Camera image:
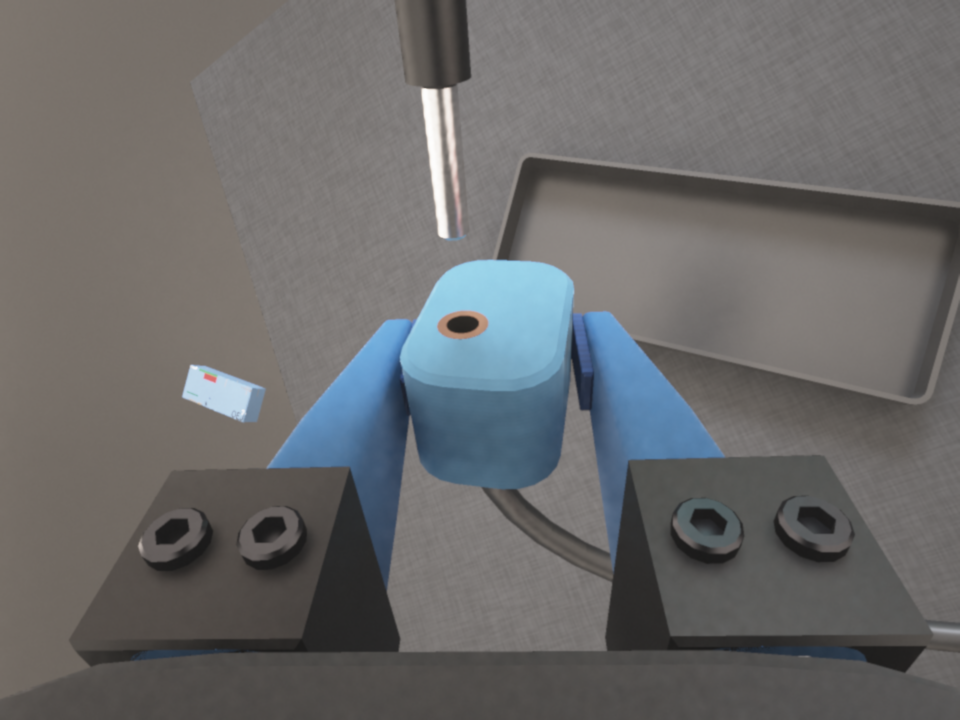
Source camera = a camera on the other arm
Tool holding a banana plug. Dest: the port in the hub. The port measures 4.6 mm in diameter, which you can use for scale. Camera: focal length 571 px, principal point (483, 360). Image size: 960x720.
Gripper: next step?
It's lined up and straight, so slide it straight in.

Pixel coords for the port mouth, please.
(462, 324)

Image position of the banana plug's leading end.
(454, 235)

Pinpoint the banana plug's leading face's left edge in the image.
(442, 236)

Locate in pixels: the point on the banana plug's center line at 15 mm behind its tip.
(441, 109)

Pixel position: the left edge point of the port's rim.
(446, 326)

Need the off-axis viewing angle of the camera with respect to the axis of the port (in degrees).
57°

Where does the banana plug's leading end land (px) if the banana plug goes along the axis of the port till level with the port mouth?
(462, 324)

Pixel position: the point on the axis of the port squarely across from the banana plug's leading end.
(454, 235)
